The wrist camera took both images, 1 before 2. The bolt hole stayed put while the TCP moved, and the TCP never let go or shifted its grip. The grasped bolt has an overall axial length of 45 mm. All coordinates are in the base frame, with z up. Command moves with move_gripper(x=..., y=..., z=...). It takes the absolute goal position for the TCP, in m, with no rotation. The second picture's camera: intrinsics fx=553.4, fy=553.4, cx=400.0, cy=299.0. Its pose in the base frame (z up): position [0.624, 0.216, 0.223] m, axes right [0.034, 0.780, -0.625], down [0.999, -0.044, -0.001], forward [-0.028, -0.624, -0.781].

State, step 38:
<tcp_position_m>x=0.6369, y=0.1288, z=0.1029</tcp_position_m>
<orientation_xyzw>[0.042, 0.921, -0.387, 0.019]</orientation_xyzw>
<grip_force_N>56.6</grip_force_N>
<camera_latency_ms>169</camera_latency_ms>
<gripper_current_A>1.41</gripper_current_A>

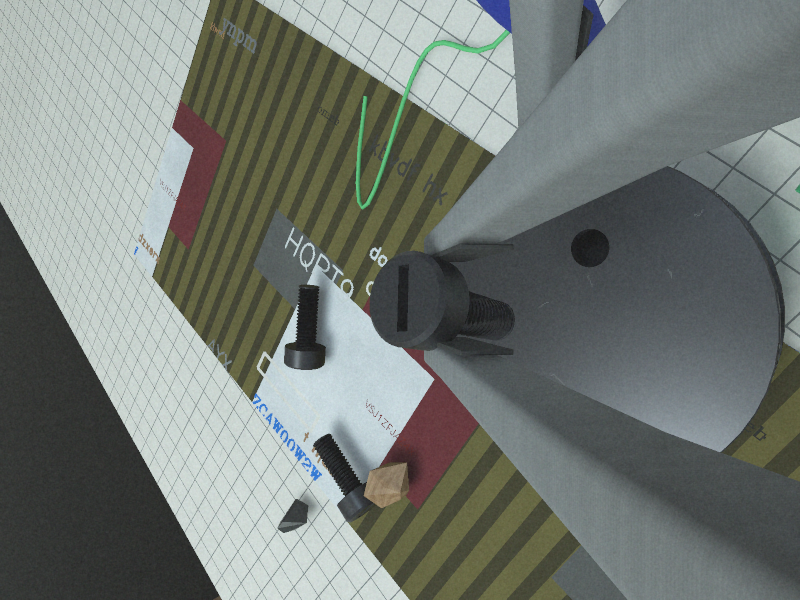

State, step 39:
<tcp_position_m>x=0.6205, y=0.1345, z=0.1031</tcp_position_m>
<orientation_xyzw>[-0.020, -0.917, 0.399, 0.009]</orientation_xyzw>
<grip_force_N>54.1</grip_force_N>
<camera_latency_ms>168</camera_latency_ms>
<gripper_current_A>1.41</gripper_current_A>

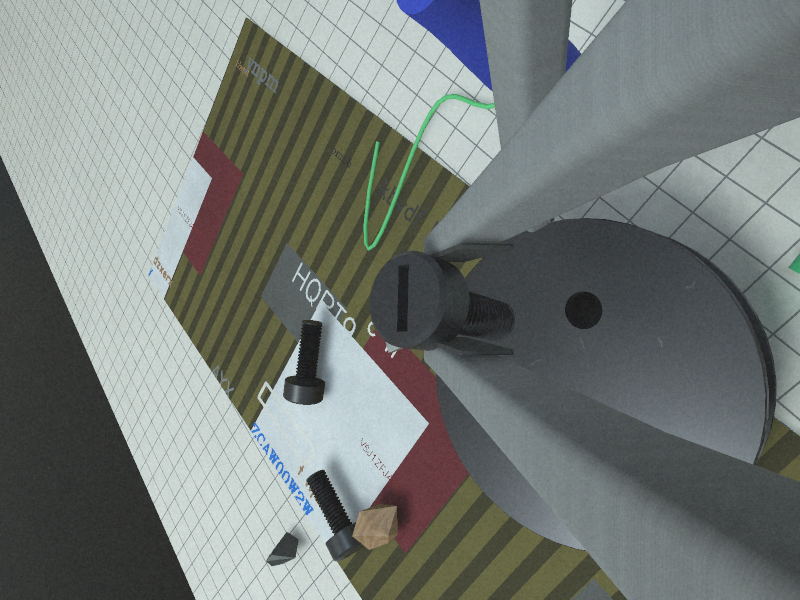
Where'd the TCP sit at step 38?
x=0.6369, y=0.1288, z=0.1029
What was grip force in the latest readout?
54.1 N
